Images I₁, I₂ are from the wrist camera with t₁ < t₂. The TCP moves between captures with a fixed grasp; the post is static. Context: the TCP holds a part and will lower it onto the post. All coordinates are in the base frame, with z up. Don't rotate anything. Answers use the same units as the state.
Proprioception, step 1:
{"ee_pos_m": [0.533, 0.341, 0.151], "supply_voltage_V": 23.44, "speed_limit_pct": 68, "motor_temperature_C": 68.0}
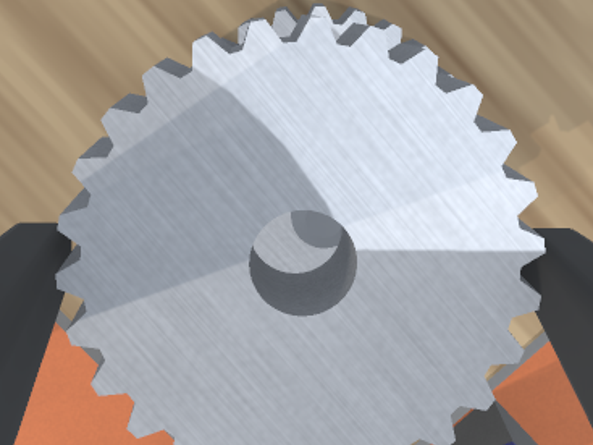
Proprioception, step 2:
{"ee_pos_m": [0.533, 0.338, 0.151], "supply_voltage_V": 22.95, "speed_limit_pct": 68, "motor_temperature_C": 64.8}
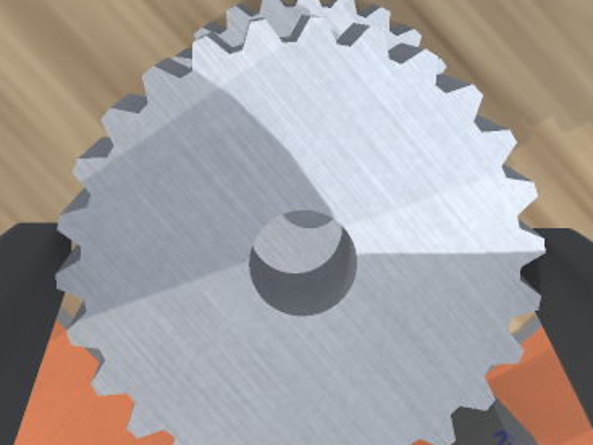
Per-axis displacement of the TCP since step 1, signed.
[0.000, -0.003, 0.000]

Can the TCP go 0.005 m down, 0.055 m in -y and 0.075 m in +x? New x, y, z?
[0.608, 0.283, 0.146]

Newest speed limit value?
68%
